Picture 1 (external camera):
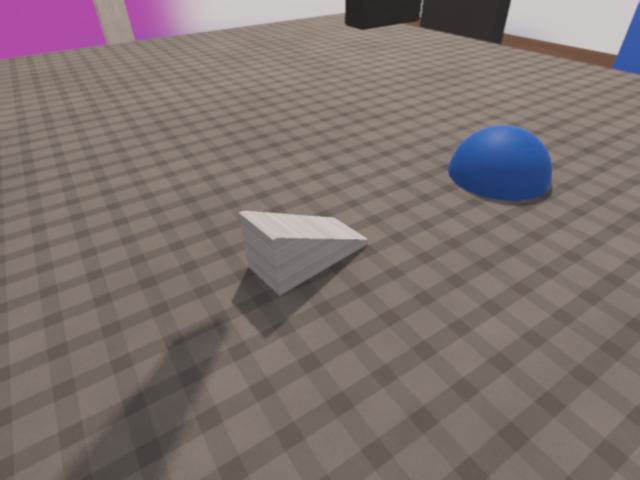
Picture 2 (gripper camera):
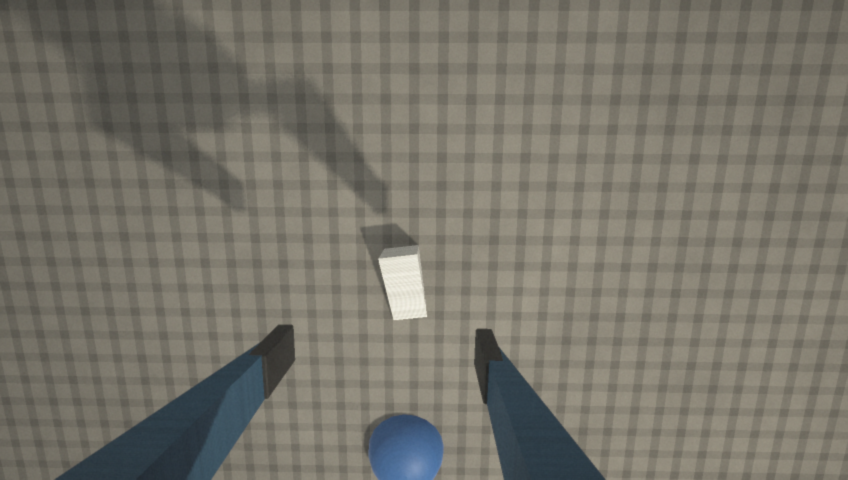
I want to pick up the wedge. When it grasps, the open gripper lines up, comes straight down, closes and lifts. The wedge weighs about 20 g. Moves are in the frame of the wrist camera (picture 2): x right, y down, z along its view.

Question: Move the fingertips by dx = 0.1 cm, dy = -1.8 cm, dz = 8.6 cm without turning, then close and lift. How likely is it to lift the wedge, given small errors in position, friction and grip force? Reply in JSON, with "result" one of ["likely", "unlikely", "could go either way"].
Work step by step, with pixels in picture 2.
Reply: Open fingertips: (340, 281) and (458, 283)
Their height above the table: 1.8 cm
Way in: clear.
The fingers overlap it by 0.7 cm from their tips.
Width at the pads: 2.5 cm
Once gripped, the pads press on it about 10° from head-on.
Weight: about 20 g
Center of mass: (403, 277), 0.1 cm horizontally from the middle of where it's gripped
The pads can hold that.
Answer: {"result": "likely"}

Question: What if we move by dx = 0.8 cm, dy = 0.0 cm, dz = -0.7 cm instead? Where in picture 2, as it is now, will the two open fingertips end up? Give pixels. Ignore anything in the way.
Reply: (308, 347) and (496, 351)

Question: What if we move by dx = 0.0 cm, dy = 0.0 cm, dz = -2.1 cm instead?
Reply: (276, 357) and (481, 362)

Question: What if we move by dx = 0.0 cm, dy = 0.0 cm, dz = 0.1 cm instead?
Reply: (295, 342) and (474, 346)

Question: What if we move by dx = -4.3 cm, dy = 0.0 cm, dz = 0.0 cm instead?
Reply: (197, 342) and (376, 346)

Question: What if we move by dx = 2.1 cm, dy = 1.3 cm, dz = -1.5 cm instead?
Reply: (332, 385) and (531, 389)

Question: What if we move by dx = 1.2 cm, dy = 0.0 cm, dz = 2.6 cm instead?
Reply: (335, 328) and (491, 332)

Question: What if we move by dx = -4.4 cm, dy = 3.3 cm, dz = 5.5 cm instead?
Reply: (253, 373) and (388, 376)

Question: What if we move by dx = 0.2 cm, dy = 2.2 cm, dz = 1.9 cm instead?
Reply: (312, 376) and (474, 380)
